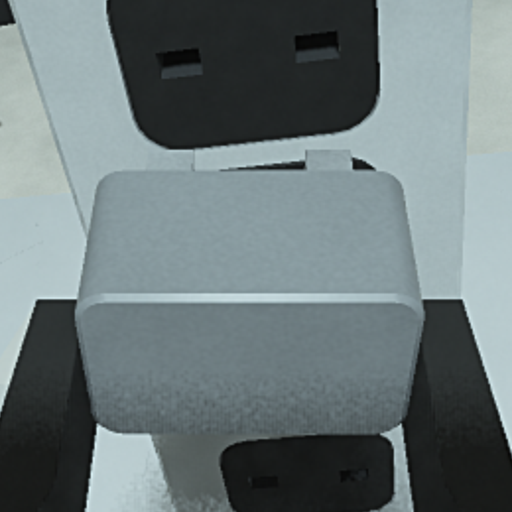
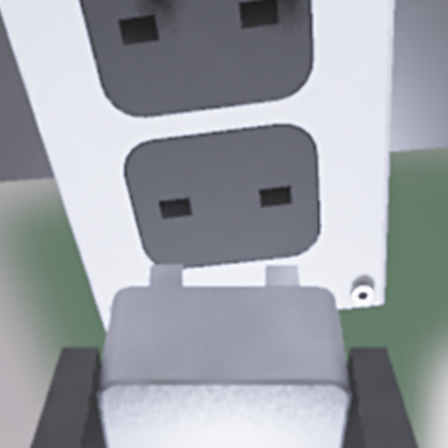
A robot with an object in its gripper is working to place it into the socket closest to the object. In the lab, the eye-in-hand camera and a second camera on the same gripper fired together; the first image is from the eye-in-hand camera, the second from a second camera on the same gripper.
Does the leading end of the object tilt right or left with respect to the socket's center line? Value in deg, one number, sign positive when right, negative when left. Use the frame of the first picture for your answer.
0

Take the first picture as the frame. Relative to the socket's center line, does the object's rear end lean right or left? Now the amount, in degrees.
0 degrees

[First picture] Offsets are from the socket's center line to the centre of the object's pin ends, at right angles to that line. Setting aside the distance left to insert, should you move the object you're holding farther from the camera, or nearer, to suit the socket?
Nearer

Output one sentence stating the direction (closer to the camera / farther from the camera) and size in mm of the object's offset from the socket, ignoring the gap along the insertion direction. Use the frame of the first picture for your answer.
The object is 1.3 mm farther from the camera.

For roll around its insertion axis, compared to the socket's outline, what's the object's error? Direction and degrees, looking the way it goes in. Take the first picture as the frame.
Clockwise 8°

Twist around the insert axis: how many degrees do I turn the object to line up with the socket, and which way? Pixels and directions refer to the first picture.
8°, counterclockwise
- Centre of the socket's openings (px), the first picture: [247, 55]
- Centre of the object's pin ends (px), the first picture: [249, 159]
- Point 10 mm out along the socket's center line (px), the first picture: [247, 89]
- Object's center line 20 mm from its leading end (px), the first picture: [249, 250]
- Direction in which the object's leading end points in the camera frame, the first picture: [0.00, -0.75, 0.66]
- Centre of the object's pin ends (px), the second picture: [224, 271]
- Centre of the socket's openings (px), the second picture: [225, 202]
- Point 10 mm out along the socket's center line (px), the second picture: [225, 229]
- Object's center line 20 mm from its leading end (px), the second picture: [224, 341]
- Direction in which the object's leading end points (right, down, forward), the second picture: [0.00, -0.75, 0.66]
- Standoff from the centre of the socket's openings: 26.2 mm
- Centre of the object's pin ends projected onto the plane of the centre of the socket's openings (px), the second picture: [224, 197]
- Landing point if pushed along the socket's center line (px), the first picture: [249, 62]
